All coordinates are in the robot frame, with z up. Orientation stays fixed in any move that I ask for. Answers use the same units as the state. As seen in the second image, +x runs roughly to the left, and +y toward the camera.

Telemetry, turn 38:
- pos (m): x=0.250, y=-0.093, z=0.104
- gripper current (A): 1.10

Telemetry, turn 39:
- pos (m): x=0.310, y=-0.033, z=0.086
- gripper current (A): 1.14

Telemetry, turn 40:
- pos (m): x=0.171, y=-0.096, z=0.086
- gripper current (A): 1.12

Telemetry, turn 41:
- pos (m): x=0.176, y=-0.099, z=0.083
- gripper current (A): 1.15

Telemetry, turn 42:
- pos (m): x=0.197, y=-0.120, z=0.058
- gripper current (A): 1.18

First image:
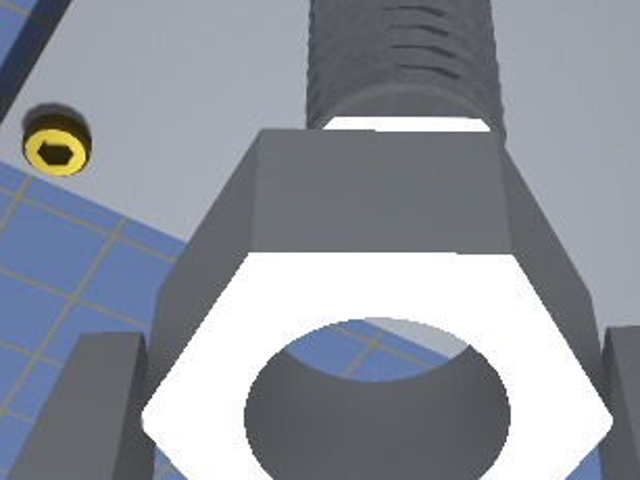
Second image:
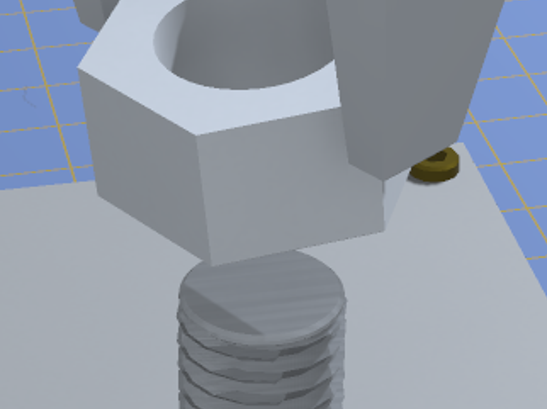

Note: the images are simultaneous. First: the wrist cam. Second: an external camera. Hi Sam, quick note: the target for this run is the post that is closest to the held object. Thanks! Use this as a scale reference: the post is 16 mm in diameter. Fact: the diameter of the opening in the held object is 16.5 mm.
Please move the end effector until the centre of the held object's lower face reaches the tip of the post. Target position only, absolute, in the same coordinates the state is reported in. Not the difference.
x=0.197, y=-0.123, z=0.043

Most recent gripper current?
1.18 A

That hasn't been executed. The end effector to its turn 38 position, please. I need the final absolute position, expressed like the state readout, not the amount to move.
x=0.250, y=-0.093, z=0.104
